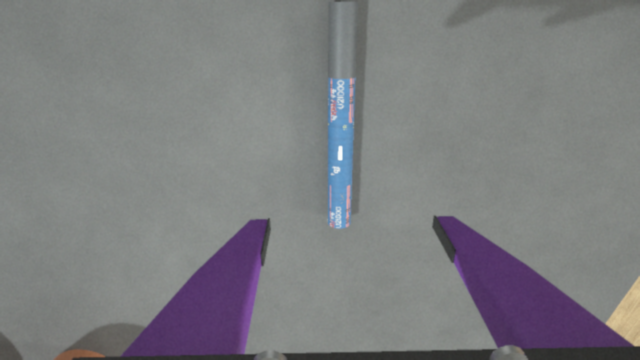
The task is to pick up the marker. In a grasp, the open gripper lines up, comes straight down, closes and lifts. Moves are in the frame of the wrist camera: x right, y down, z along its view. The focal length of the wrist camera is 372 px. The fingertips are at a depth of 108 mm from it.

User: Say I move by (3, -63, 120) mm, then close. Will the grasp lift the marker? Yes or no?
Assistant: Yes

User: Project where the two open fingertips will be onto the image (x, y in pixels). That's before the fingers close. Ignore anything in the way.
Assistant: (301, 98) and (377, 97)

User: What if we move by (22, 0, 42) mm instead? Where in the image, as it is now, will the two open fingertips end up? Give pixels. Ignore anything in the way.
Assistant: (338, 211) and (454, 209)

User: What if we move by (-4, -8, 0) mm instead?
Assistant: (257, 196) and (420, 193)

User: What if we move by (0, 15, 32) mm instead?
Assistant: (281, 254) and (407, 252)

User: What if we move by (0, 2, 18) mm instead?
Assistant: (276, 223) and (415, 221)
